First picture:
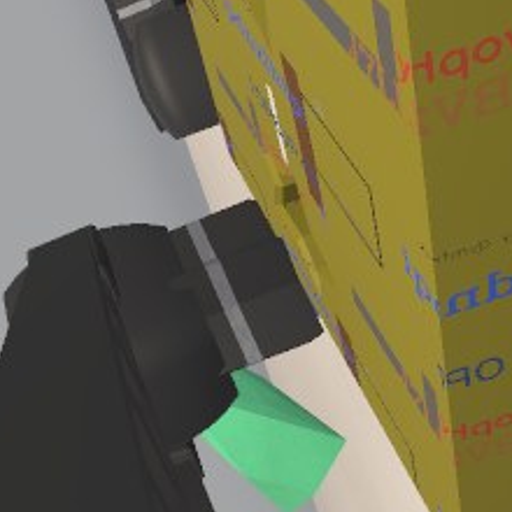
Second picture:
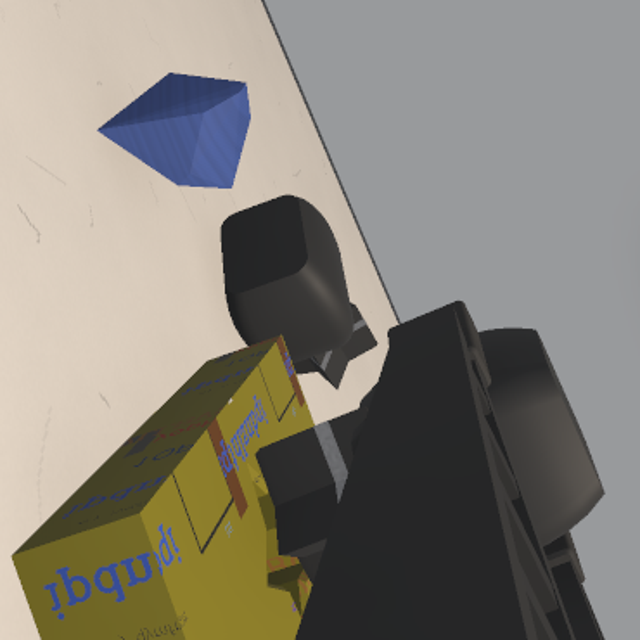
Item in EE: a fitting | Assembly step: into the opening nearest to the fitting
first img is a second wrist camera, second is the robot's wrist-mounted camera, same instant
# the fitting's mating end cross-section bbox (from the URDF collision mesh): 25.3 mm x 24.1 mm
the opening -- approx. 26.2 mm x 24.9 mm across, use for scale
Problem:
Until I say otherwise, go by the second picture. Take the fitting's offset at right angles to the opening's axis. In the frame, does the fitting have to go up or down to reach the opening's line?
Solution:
It has to go down in the frame.
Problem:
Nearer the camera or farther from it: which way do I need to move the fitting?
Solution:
Farther from it.
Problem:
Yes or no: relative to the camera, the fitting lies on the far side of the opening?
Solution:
No
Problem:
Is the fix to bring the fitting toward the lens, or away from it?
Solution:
Away from the lens, 6.6 mm.
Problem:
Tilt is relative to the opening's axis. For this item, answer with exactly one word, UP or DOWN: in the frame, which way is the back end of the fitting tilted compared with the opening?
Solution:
UP
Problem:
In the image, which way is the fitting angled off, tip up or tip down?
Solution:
Tip down
